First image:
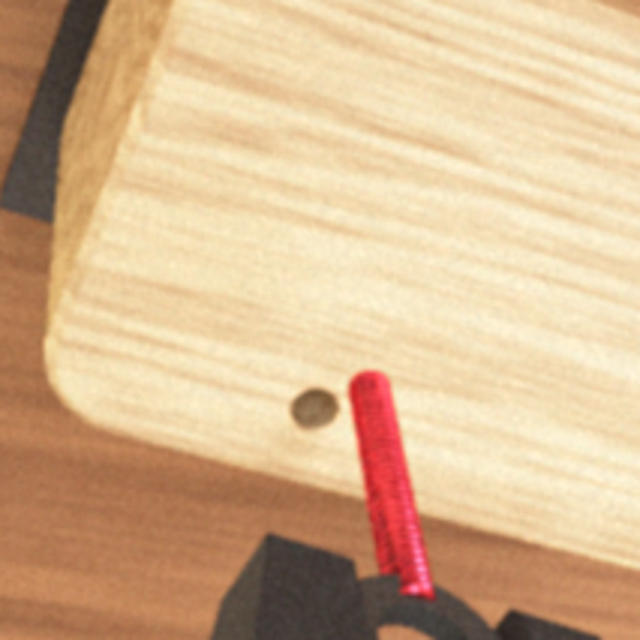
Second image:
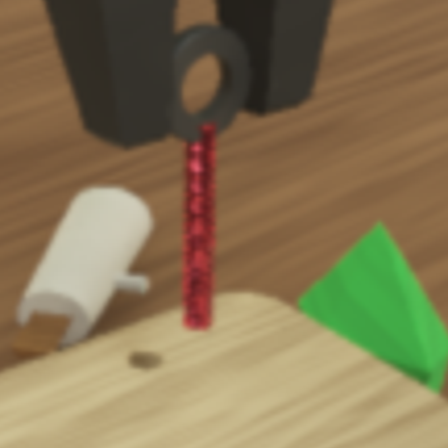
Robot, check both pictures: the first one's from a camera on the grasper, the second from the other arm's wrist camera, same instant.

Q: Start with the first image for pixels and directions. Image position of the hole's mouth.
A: (314, 410)
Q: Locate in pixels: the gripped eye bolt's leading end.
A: (368, 385)
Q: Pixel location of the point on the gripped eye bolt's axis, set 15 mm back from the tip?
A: (390, 500)
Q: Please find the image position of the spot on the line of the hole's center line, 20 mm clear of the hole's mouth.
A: (340, 547)
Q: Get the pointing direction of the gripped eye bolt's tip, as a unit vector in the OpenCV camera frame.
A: [-0.08, -0.49, 0.87]
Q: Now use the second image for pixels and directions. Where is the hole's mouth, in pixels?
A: (144, 359)
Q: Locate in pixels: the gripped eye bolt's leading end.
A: (197, 325)
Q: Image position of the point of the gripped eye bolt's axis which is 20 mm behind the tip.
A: (199, 174)
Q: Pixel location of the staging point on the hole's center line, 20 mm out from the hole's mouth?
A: (149, 222)
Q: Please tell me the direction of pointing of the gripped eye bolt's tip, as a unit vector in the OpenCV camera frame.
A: [0.02, 0.91, 0.42]
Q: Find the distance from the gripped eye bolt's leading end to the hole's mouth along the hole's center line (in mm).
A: 9.9
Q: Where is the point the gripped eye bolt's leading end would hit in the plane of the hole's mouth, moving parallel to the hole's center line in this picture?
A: (194, 392)
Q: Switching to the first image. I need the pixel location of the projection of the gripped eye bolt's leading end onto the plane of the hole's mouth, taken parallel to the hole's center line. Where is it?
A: (353, 325)
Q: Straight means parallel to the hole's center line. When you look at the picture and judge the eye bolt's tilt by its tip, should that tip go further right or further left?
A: The tip should go further left.
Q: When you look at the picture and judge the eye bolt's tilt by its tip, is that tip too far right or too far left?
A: The tip is too far right.
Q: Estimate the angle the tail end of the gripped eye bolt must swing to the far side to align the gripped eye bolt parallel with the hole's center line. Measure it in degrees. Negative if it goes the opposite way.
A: -2.7
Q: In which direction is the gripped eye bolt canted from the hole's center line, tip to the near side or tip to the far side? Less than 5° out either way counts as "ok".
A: ok
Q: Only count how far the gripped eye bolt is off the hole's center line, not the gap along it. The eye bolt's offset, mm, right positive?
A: 5.3 mm
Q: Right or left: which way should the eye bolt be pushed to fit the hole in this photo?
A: It should be pushed to the left.
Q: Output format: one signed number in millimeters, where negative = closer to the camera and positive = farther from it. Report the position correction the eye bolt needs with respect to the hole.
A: 8.5
